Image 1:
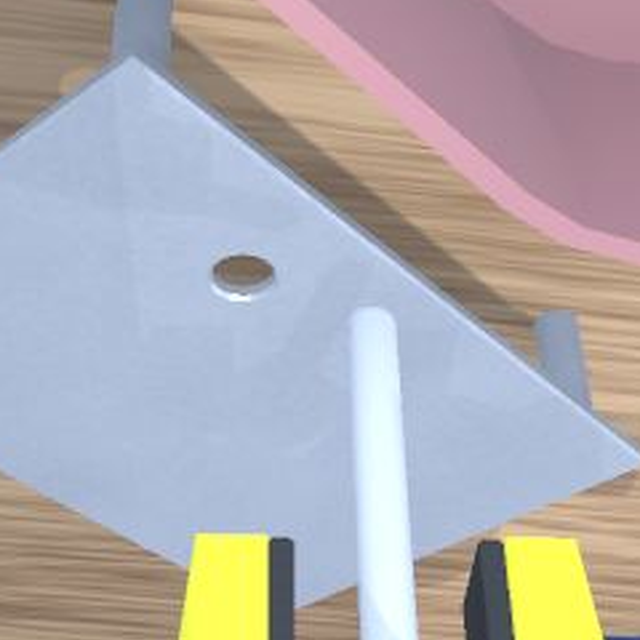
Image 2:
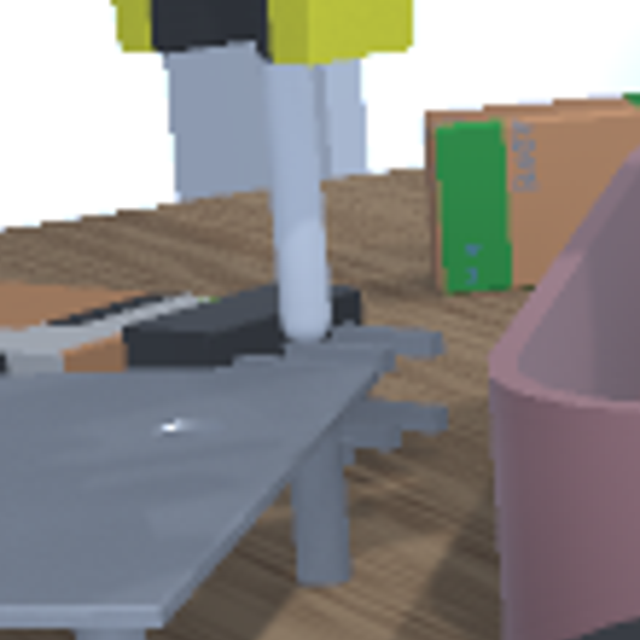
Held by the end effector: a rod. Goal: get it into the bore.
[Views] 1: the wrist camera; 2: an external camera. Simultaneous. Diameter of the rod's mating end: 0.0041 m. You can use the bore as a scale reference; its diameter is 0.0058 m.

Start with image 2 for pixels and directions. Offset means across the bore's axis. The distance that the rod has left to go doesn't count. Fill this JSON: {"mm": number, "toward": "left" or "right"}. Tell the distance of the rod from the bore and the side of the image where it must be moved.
{"mm": 10.5, "toward": "left"}
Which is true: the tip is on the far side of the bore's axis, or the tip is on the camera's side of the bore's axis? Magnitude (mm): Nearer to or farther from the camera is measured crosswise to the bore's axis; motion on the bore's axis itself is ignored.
6.2 mm to the camera's side
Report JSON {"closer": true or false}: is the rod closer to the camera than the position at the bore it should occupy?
{"closer": true}
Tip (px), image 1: (370, 309)
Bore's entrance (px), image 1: (243, 278)
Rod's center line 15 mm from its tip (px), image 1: (378, 457)
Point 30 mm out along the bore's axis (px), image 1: (238, 571)
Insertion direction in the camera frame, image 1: [0.01, -0.76, 0.65]
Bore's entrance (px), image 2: (188, 430)
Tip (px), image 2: (308, 341)
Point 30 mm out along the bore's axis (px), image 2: (154, 71)
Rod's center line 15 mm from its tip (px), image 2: (293, 157)
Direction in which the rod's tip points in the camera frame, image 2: [0.08, 0.95, 0.31]
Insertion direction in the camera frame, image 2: [0.08, 0.95, 0.31]
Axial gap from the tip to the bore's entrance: 7.9 mm
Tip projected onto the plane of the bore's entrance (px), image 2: (315, 435)
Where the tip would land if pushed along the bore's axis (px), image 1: (366, 240)
